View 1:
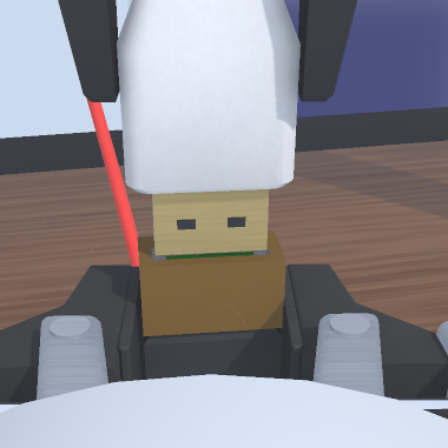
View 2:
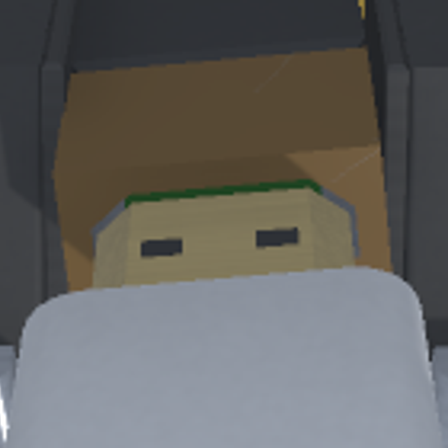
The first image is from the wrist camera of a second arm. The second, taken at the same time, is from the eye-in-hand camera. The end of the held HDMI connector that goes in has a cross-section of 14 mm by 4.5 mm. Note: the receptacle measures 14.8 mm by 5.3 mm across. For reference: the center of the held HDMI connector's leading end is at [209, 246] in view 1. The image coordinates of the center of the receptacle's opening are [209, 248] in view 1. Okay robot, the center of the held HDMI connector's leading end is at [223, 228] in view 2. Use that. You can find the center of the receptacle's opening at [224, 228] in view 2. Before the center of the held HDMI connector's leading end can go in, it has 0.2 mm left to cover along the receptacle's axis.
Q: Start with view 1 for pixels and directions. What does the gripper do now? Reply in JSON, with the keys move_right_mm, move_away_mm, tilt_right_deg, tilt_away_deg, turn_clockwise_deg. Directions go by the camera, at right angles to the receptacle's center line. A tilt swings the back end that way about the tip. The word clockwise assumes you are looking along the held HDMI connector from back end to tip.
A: {"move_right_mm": 0.0, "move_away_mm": -0.1, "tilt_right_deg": 0, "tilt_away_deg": 0, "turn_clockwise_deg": 0}
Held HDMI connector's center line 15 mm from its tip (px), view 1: [208, 131]
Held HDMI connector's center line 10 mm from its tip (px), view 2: [223, 355]
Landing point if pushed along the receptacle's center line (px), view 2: [223, 226]
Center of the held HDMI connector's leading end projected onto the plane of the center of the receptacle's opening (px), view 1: [209, 247]
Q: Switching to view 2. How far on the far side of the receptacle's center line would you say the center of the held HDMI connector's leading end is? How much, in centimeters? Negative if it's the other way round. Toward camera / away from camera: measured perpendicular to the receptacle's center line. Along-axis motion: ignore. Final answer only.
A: -0.01
